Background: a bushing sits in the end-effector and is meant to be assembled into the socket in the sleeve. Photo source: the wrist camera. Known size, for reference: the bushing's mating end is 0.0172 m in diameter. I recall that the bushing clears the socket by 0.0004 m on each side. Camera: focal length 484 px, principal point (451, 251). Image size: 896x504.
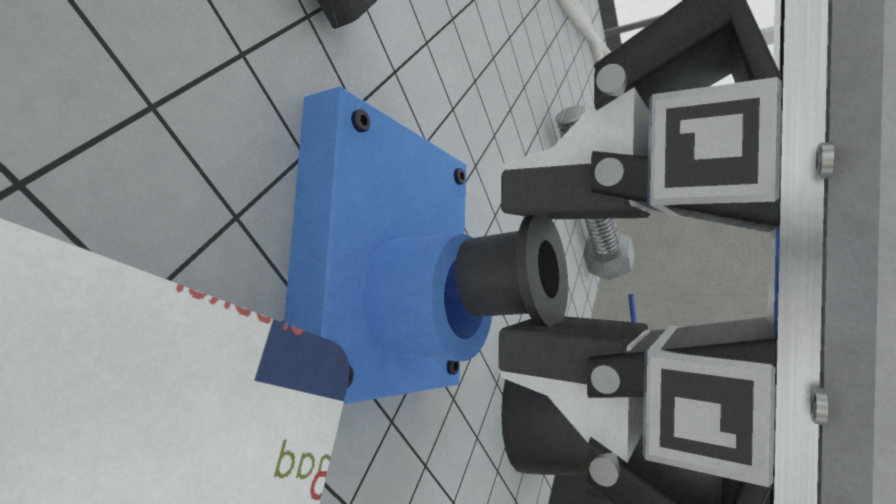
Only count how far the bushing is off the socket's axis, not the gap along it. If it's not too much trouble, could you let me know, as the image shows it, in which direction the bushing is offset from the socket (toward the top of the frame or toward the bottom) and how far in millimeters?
Toward the top of the frame, 4.2 mm
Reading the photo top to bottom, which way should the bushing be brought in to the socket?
Toward the bottom
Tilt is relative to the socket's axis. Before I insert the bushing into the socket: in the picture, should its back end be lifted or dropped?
Dropped
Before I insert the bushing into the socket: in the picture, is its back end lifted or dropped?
Lifted
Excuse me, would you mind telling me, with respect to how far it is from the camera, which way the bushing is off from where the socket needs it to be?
Too far from the camera
